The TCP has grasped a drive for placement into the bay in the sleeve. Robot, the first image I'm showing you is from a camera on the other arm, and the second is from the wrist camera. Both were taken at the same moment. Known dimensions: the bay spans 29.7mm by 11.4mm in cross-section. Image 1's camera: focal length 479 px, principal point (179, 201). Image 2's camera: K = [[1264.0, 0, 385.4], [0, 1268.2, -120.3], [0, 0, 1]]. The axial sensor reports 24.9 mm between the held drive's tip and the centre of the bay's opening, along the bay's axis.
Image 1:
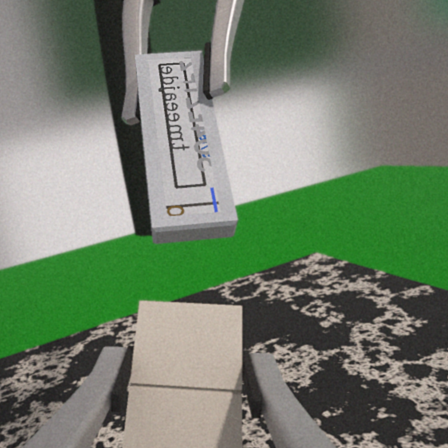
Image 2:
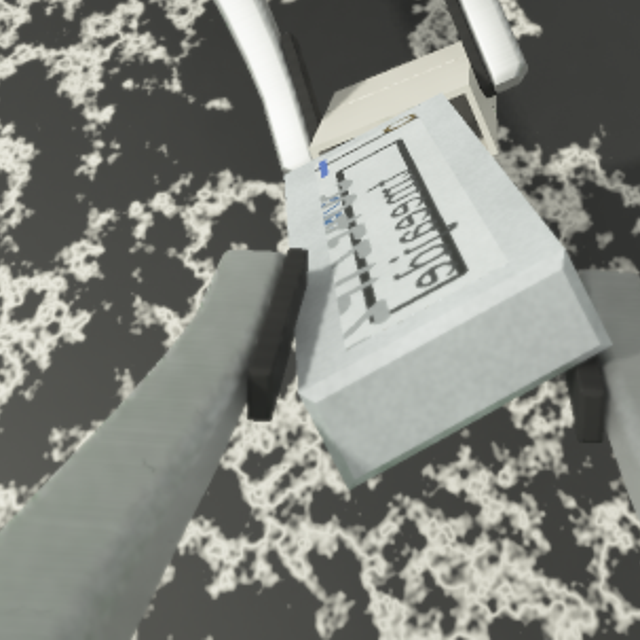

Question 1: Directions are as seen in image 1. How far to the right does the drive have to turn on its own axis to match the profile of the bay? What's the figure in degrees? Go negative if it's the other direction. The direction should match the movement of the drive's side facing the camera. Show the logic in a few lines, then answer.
Across its tip, its midline runs from (156, 238) to (233, 231)
Matched to the bay, that would run from (156, 239) to (233, 229)
So it's rolled about 4° to the right
Answer: -4
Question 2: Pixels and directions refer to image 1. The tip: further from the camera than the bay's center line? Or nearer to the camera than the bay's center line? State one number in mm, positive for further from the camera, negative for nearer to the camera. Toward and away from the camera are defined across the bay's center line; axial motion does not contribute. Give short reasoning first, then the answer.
Image 1: tip at (195, 234), bay at (190, 310)
Image 2: tip at (377, 160), bay at (403, 150)
Let g be the gap along the axis, d the offset away from image 1's camera, and s the offset to the right in image 1
s ≈ 0.0 mm
In image 1 it looks 25.5 mm out along the axis: 0.94 g - 0.33 d = 25.5
In image 2 it looks 2.4 mm out along the axis: 0.29 g + 0.76 d + 0.58 s = 2.4
Solving: g = 24.9 mm, d = -6.3 mm
Answer: -6.3
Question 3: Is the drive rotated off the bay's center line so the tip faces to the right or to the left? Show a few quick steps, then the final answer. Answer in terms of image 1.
Tip at (195, 234)
50 mm back along its center line: (178, 125)
If it were straight, that would be at (201, 124)
The difference has a component of 23.0 px to the left
At about 2.5 px/mm, that's 23.0 / 2.5 = 9.2 mm
Its back end leans asin(9.2 / 50) = 11° that way, so its tip points to the right
Answer: right
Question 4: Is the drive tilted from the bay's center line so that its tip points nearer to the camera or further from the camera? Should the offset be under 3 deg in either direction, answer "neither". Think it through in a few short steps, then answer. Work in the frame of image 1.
Tip at (195, 234)
50 mm back along its center line: (178, 125)
If it were straight, that would be at (201, 124)
The difference has a component of 0.9 px further from the camera
At about 1.67 px/mm, that's 0.9 / 1.67 = 0.5 mm
Its back end leans asin(0.5 / 50) = 1° that way, so its tip points nearer to the camera
Answer: neither
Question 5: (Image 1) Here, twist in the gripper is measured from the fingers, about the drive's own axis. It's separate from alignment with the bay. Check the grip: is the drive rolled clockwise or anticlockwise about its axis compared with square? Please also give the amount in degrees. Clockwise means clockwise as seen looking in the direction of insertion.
anticlockwise, 29 deg
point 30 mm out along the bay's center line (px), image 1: (195, 230)
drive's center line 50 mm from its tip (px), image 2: (412, 252)
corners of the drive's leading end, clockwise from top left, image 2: (293, 176), (437, 100), (460, 145), (316, 221)
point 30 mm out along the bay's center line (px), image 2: (391, 205)
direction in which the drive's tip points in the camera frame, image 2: [-0.10, -0.01, 1.00]
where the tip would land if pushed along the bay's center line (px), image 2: (388, 120)
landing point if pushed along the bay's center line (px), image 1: (191, 303)
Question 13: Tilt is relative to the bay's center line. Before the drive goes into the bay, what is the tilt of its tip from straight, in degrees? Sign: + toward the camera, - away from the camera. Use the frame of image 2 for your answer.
-6°
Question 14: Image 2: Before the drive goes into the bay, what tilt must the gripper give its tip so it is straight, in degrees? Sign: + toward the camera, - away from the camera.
+6°
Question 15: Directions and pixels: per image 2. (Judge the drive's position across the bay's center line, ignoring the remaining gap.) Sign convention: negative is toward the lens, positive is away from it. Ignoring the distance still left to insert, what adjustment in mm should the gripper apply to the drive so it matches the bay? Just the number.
4.9
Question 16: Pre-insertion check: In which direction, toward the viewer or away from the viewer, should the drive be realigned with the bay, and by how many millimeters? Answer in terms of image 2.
Away from the viewer, 4.9 mm
